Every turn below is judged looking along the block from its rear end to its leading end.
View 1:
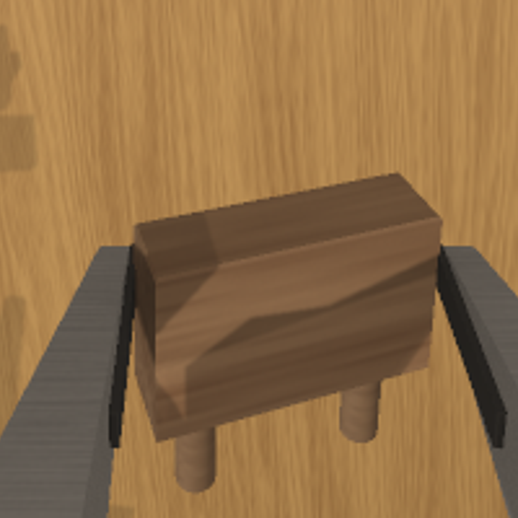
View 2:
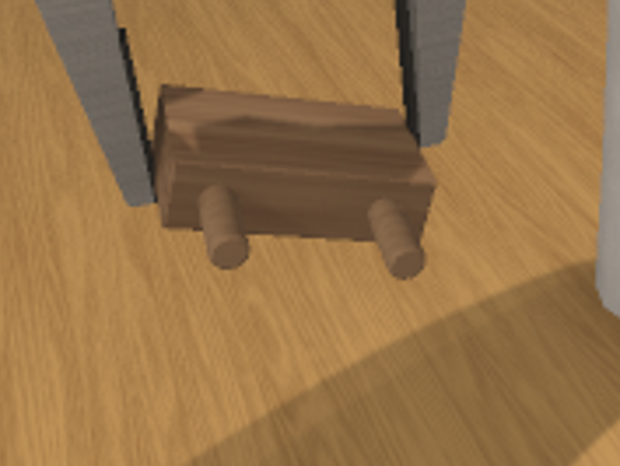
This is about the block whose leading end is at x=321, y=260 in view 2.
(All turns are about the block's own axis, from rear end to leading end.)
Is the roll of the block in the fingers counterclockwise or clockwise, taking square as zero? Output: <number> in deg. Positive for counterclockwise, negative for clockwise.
18
